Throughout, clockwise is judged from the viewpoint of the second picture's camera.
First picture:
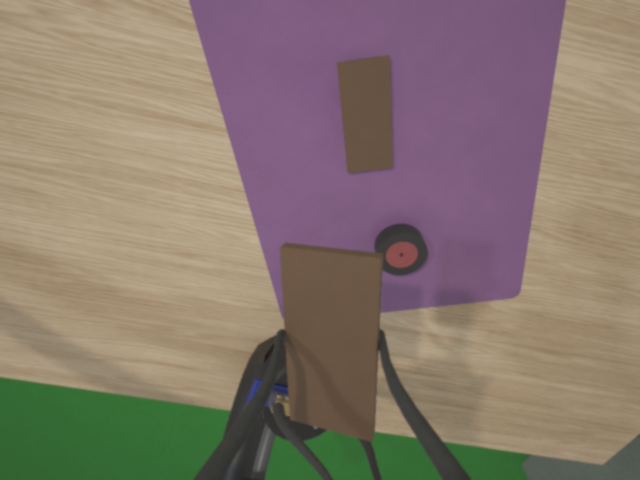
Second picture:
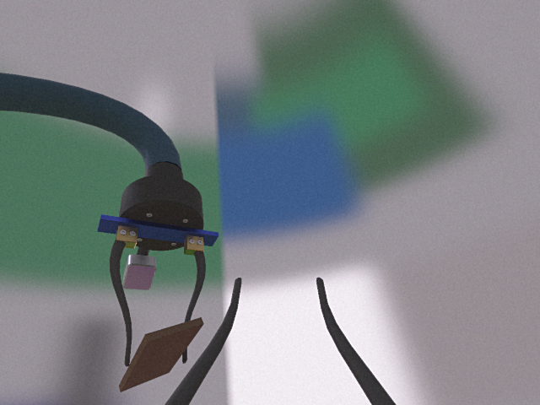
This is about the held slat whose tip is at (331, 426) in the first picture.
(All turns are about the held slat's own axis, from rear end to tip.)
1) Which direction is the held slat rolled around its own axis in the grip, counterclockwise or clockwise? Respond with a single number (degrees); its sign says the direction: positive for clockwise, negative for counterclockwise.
-18
